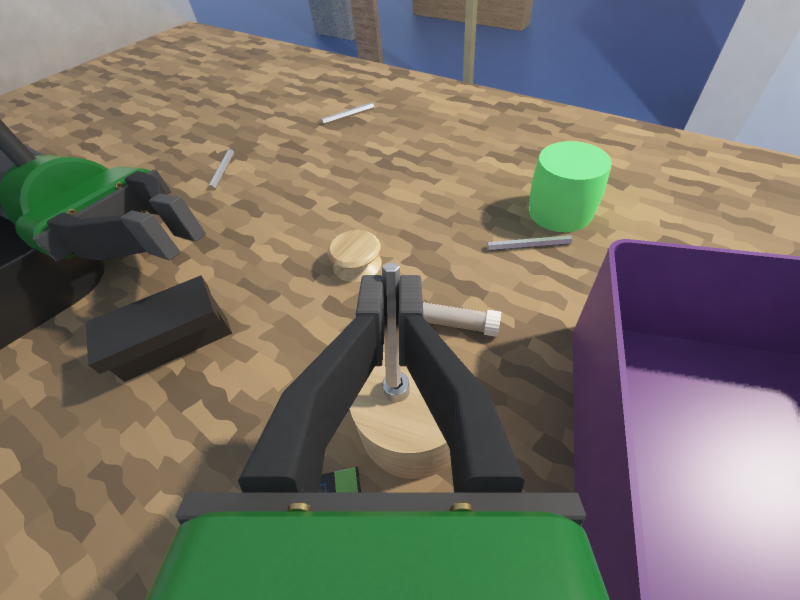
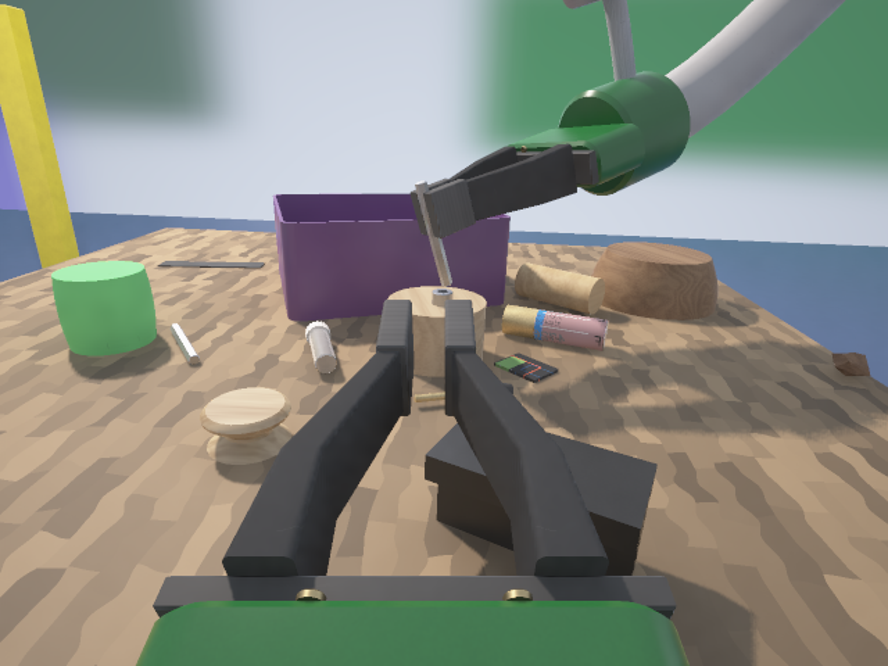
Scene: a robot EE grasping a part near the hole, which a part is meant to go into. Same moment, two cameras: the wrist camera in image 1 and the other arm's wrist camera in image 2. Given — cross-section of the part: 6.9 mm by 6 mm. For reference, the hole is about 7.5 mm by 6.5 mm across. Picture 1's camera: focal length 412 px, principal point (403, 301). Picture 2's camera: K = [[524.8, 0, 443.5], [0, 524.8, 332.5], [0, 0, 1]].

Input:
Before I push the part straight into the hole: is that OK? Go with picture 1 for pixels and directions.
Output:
No. Swing the part's rear end 7° left and 15° to the near side, pivoting on its tip. Turn it 21° clockwise, as seen from its rear end. Move the part 1.2 mm right and 2.5 mm to the far side. Then push it straight in.
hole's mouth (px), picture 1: (395, 382)
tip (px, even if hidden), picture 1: (393, 383)
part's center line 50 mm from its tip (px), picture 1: (391, 293)
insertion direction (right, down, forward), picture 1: [0.07, 0.63, 0.77]
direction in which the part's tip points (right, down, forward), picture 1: [0.00, 0.82, 0.57]
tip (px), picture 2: (447, 284)
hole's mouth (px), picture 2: (442, 291)
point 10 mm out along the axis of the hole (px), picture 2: (443, 275)
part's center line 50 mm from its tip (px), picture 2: (426, 203)
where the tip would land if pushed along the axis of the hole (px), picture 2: (446, 291)
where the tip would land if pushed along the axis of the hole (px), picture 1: (394, 387)
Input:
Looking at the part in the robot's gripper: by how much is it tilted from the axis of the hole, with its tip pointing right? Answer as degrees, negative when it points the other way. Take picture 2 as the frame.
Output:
16
